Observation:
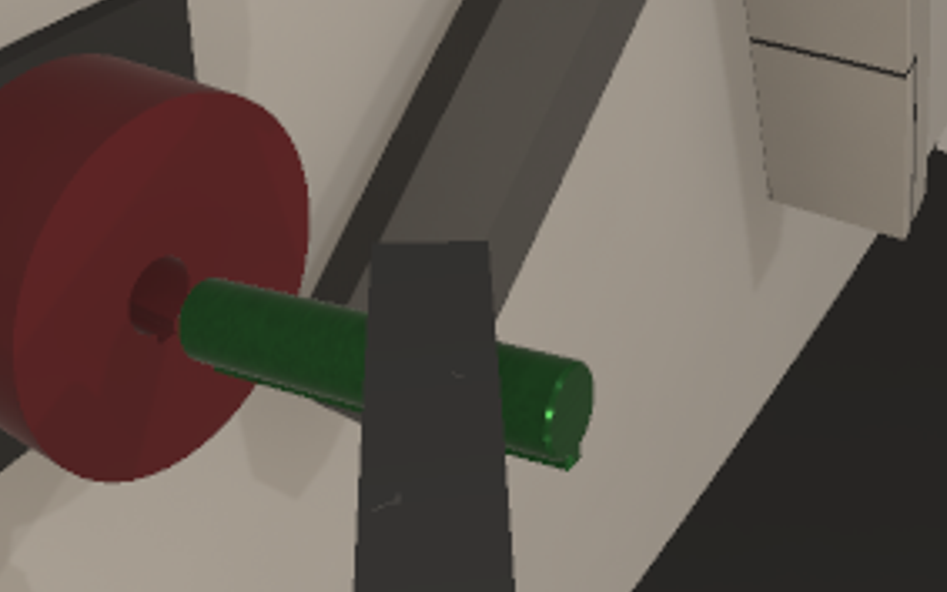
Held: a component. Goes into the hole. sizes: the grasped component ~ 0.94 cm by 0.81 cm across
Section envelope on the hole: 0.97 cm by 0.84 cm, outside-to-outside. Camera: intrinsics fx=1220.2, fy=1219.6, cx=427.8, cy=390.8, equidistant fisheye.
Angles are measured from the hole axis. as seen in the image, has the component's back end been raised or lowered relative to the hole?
it's been raised.
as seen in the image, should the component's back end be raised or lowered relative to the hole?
it should be lowered.
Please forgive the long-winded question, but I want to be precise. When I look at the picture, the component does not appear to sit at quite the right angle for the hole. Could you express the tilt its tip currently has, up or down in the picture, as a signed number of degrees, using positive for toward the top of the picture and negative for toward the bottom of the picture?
-8°
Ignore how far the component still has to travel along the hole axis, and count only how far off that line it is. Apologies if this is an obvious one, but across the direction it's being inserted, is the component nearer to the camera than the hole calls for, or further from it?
nearer
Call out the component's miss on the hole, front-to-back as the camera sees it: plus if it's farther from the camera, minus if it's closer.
-1 mm
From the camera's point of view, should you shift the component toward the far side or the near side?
The far side
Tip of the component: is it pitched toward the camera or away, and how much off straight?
Away, 5°
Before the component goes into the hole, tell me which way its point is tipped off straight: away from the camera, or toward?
Away
